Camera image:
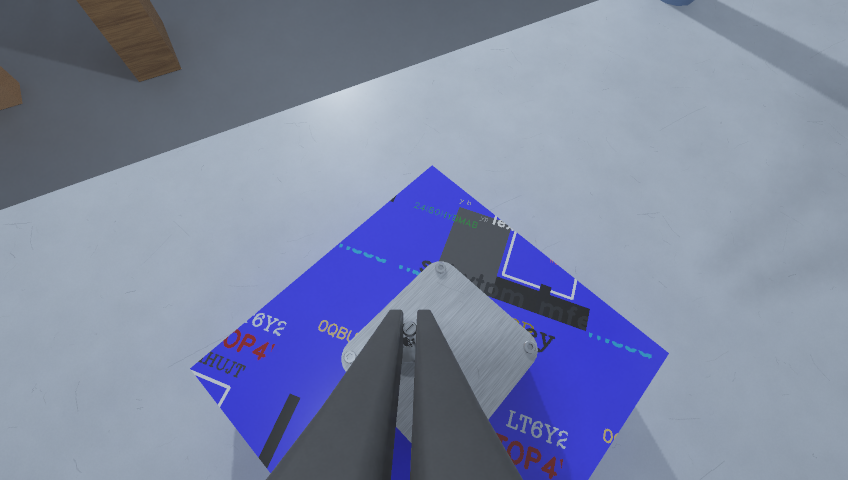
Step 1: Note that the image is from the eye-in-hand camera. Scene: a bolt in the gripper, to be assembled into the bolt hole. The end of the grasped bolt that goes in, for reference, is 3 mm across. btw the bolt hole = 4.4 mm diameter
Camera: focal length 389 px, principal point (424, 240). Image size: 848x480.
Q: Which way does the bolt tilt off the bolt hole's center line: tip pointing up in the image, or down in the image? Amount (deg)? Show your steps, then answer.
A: Tip at (411, 343)
20 mm back along its center line: (410, 332)
If it were straight, that would be at (412, 333)
The difference has a component of 1.5 px up in the image
At about 2.5 px/mm, that's 1.5 / 2.5 = 0.6 mm
Its top leans asin(0.6 / 20) = 2° that way, so its tip points down in the image
So: Down, 2°

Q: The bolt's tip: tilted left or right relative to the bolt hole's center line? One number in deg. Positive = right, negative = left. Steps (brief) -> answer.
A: Tip at (411, 343)
20 mm back along its center line: (410, 332)
If it were straight, that would be at (412, 333)
The difference has a component of 2.0 px left
At about 2.49 px/mm, that's 2.0 / 2.49 = 0.8 mm
Its top leans asin(0.8 / 20) = 2° that way, so its tip points right
So: 2

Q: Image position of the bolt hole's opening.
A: (407, 341)

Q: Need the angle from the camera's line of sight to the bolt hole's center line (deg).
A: 11°

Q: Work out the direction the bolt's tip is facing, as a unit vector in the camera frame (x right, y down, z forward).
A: [0.00, 0.47, 0.89]

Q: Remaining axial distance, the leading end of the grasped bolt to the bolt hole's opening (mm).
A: Hard to tell when looking along the axis: probably 0 to 4 mm. A side view would help.

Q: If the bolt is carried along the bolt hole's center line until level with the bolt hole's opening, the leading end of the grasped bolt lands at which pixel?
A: (411, 343)
